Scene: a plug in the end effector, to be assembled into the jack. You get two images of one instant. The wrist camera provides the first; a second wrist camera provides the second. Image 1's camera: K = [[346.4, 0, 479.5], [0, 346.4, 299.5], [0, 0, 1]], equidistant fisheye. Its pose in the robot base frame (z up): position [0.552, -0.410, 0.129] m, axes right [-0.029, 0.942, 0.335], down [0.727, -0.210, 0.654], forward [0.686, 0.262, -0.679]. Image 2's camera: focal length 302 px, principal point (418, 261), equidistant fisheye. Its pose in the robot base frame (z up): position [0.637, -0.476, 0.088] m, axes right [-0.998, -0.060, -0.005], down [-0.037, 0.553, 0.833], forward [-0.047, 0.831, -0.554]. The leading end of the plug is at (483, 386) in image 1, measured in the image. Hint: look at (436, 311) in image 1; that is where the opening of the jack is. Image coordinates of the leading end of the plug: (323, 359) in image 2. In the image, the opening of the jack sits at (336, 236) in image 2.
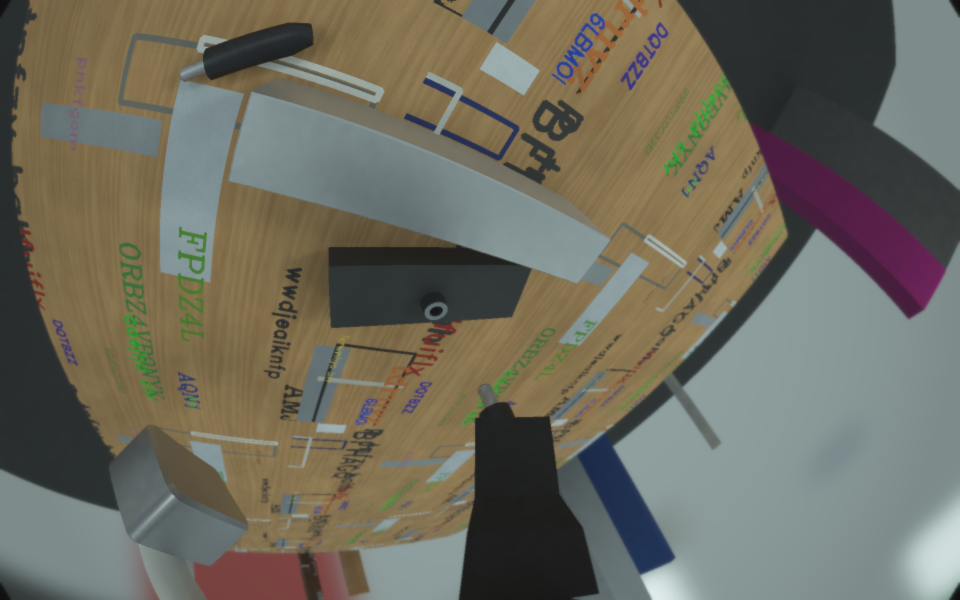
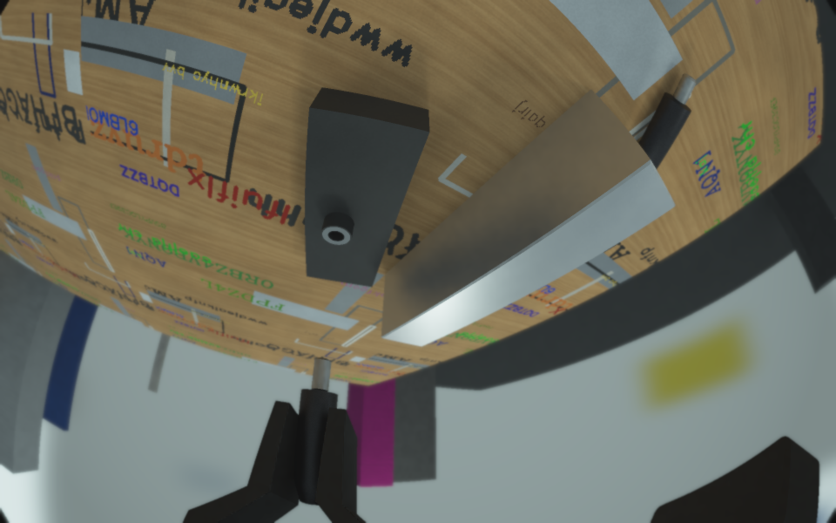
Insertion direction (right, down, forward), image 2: [0.00, -0.83, 0.55]
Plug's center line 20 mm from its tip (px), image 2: (317, 420)
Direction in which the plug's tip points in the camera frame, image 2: [0.01, -0.84, 0.55]
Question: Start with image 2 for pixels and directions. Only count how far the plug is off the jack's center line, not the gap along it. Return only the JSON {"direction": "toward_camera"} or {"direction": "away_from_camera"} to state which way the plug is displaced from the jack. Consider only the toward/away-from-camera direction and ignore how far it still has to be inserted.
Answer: {"direction": "away_from_camera"}
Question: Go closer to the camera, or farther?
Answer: Closer.
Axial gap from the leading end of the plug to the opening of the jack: 44 mm
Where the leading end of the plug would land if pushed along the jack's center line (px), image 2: (340, 246)
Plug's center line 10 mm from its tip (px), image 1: (493, 408)
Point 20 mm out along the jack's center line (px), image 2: (327, 283)
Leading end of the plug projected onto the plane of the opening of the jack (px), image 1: (450, 307)
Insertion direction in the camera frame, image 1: [-0.33, -0.65, 0.68]
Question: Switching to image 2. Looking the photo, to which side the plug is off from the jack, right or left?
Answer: Right
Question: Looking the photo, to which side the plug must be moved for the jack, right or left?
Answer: Left
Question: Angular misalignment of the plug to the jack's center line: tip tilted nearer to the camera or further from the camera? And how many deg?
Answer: Nearer, 0.6°
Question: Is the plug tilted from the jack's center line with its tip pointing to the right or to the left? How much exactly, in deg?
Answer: 0.0°
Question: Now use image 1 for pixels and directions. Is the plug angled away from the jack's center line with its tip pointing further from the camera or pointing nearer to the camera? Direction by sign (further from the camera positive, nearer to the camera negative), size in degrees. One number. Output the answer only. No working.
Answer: -0.3
